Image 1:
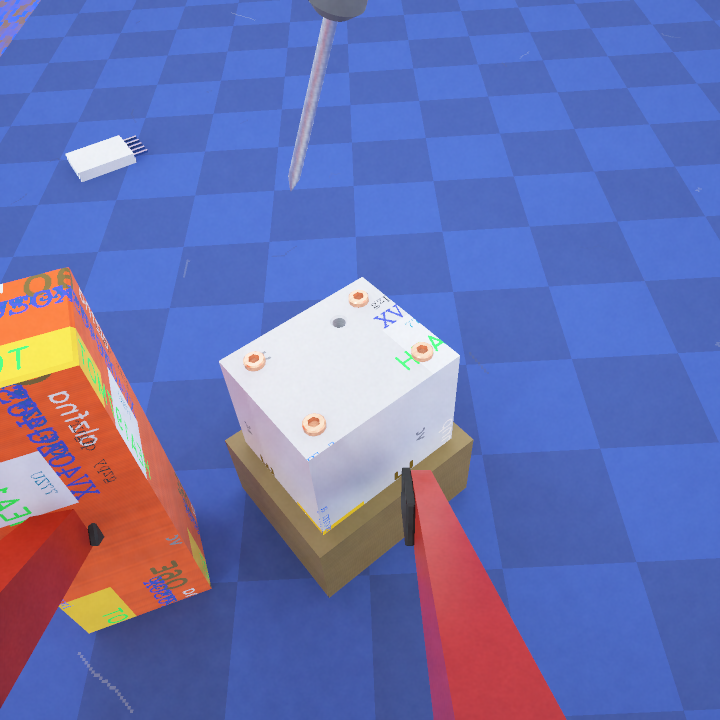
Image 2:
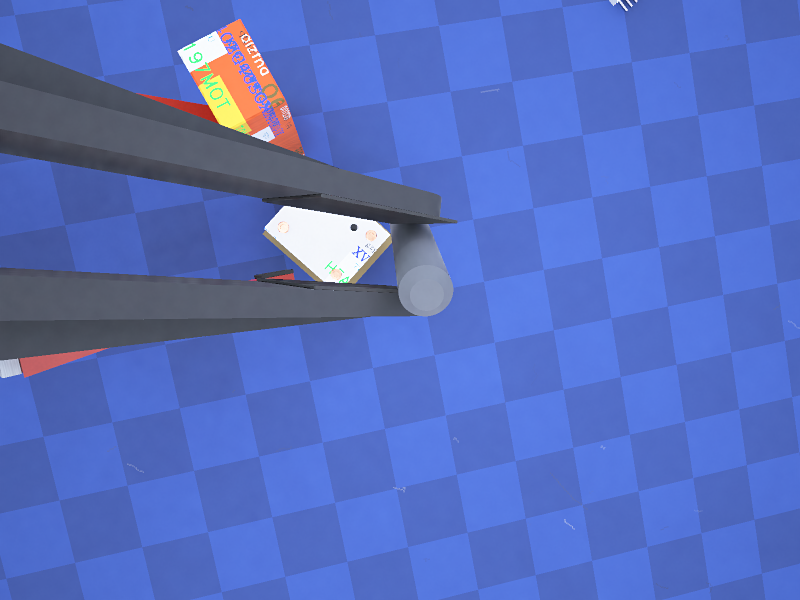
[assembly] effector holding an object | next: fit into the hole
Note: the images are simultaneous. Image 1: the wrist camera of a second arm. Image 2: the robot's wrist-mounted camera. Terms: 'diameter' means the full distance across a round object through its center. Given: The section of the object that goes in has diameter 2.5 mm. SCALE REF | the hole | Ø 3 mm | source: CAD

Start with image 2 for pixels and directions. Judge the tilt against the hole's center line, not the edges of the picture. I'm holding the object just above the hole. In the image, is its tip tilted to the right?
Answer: Yes
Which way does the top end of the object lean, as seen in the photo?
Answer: Left
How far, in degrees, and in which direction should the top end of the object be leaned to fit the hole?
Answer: 2.9° to the right
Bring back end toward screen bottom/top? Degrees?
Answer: Toward screen top, 18.5°
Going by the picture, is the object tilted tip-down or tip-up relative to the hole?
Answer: tip-up
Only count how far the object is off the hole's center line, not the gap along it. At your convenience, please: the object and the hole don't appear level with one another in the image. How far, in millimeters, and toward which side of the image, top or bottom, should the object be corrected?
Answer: Toward the bottom, 12 mm
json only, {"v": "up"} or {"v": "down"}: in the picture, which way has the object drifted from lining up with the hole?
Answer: {"v": "up"}
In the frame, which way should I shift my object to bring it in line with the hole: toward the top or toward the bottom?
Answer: bottom
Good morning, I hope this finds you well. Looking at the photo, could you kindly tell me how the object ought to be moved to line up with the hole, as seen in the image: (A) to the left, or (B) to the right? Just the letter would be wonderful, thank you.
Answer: A
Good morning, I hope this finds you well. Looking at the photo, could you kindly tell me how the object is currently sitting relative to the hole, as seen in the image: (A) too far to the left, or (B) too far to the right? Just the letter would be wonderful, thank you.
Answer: B
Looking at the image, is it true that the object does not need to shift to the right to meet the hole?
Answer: Yes
